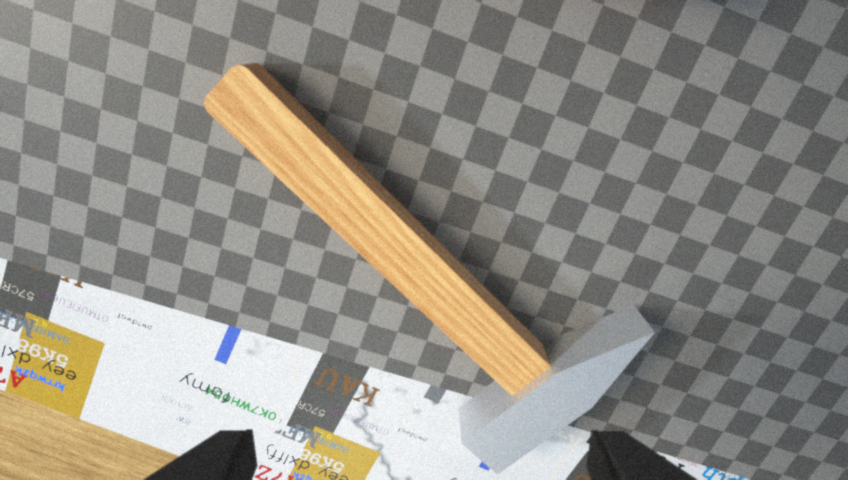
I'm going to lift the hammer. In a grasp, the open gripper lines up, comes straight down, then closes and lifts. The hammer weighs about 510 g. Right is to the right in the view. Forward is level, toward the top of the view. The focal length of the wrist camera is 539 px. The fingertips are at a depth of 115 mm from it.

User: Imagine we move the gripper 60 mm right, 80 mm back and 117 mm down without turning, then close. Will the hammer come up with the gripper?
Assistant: No.
